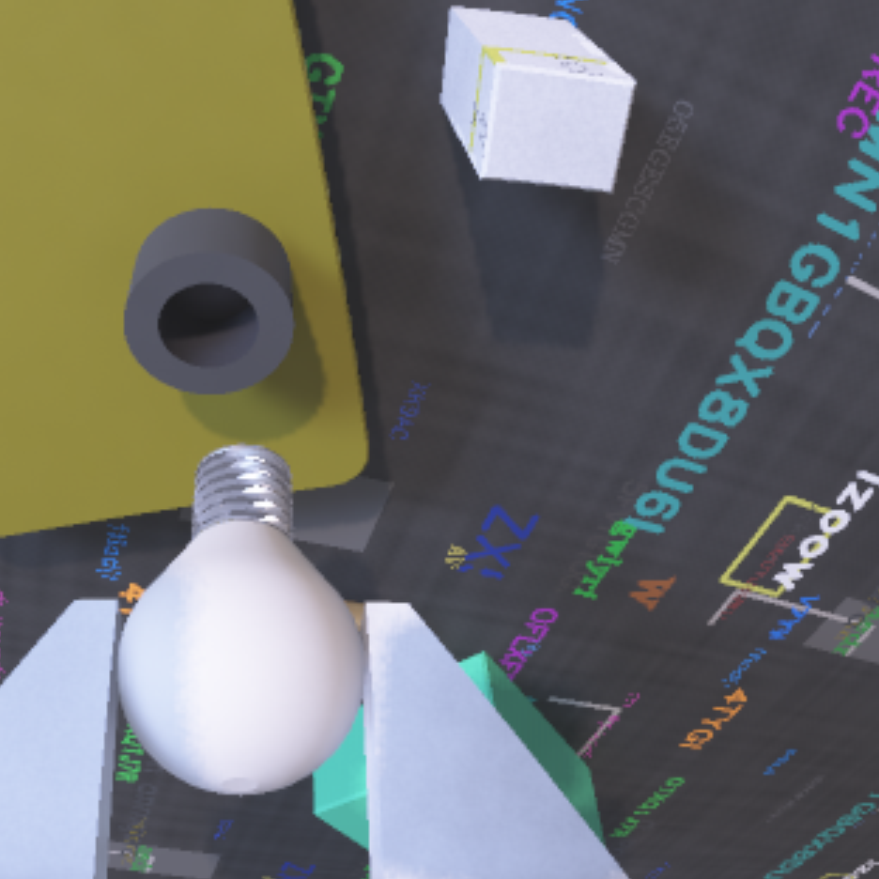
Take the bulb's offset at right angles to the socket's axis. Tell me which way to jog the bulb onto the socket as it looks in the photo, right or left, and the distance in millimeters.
Left, 6 millimeters

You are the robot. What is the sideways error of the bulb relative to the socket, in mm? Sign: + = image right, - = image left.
+6 mm

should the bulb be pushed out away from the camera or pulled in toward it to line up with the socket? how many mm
pulled in toward the camera, 15 mm

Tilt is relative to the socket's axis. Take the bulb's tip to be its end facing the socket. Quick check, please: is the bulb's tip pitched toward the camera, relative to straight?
Yes

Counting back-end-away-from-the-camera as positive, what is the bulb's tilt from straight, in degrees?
9 degrees
